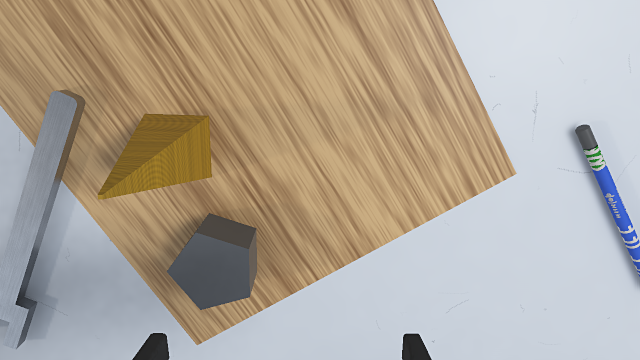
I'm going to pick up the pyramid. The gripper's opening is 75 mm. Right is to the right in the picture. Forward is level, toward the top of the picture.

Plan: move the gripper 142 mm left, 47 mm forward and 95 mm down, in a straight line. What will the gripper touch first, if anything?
The pyramid
